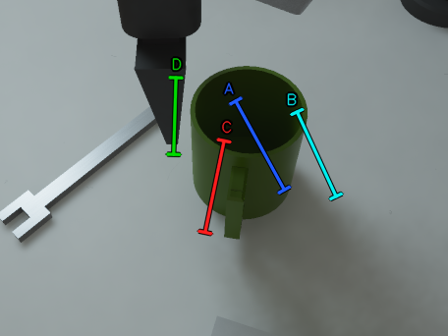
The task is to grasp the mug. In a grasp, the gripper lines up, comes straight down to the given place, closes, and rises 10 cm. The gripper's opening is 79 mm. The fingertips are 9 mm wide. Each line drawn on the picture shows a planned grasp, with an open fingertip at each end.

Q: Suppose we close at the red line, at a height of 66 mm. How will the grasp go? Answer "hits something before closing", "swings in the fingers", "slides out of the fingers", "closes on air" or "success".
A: success
